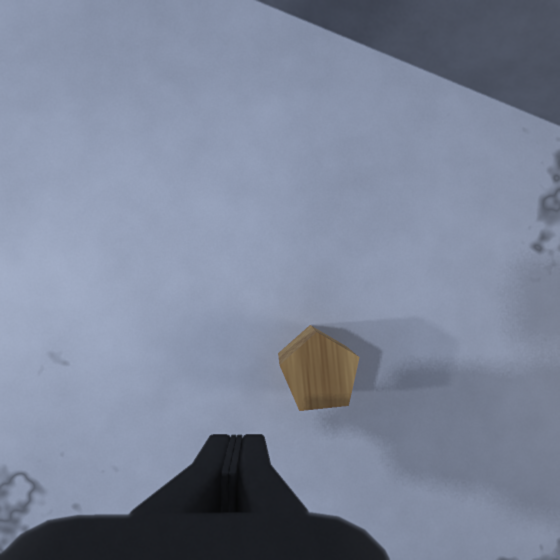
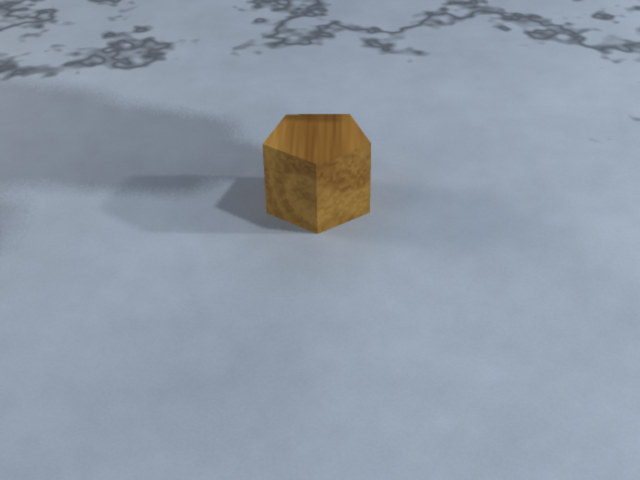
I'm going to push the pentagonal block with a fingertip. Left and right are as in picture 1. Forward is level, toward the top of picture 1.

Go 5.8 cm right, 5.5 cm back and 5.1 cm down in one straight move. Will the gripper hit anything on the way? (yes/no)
no
